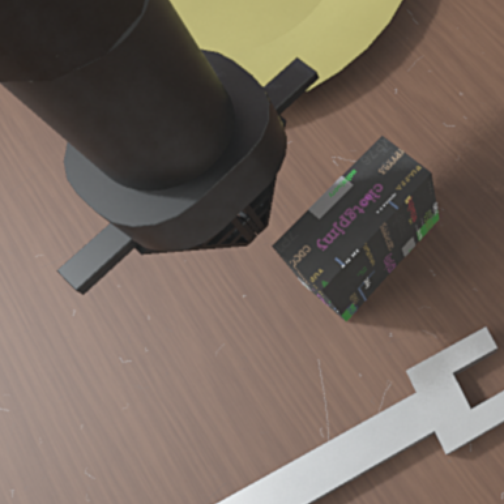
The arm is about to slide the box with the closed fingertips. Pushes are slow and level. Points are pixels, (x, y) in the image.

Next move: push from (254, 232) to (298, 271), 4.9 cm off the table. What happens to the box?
It slides, and turns counterclockwise by about 20° (seen from above).
